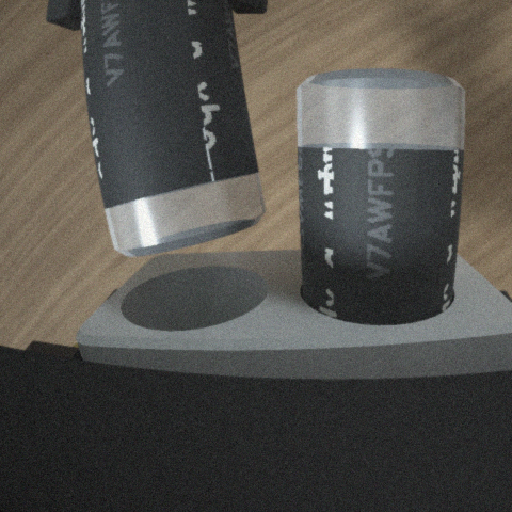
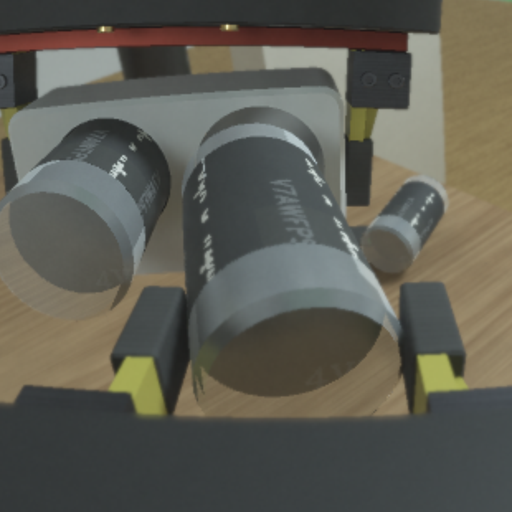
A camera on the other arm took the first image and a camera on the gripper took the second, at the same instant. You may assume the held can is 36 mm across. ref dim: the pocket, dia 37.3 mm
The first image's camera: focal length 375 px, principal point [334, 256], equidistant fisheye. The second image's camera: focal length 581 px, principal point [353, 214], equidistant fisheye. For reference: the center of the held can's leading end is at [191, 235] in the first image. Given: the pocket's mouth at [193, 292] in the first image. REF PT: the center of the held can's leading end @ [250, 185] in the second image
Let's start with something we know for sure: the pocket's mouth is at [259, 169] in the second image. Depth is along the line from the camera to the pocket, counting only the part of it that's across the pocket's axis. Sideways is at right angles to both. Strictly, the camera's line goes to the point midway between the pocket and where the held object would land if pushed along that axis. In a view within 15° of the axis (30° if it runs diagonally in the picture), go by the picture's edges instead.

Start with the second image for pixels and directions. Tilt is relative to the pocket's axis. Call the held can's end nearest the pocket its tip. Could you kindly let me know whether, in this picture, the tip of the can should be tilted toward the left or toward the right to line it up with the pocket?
The tip should be tilted toward the right.

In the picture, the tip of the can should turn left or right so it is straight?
right

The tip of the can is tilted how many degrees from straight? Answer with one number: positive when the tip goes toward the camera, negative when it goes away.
+3.7°

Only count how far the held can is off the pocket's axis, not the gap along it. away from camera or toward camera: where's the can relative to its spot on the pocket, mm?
toward camera, 0.8 mm

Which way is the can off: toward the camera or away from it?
Toward the camera, 0.8 mm.

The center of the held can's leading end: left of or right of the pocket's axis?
left

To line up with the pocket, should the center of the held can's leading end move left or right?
right
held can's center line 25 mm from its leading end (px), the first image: [170, 128]
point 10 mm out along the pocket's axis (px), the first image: [188, 253]
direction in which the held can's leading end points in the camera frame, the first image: [0.17, 0.96, 0.24]
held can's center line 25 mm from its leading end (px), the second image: [263, 234]
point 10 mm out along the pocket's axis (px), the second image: [258, 182]
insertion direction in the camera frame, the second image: [-0.12, -0.42, 0.90]
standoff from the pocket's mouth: 14.7 mm
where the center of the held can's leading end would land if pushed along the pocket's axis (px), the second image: [253, 166]
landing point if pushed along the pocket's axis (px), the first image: [200, 294]

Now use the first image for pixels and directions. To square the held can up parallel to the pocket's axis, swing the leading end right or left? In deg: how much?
6.6° left

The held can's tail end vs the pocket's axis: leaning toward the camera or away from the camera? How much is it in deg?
7.9° away
